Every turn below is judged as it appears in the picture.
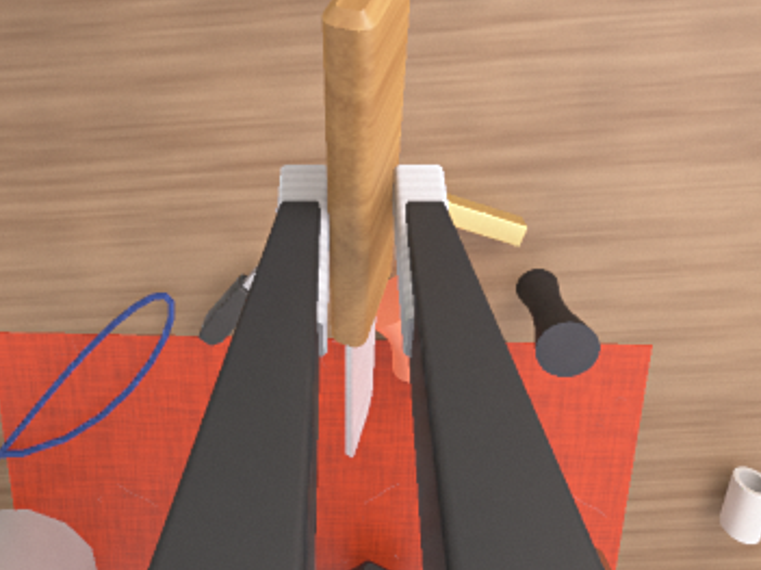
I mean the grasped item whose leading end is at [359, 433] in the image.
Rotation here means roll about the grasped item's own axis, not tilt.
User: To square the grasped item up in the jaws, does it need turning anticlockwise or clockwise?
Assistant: anticlockwise
